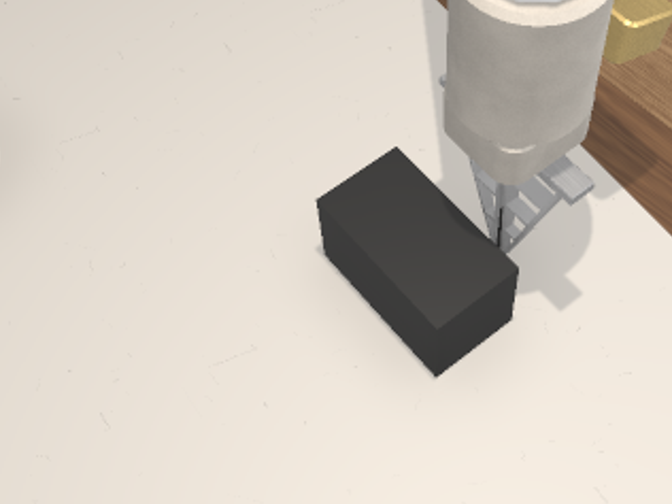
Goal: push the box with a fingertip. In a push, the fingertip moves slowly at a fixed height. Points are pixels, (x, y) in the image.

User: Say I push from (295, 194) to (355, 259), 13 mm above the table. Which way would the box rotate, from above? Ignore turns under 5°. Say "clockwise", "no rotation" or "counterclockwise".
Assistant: counterclockwise
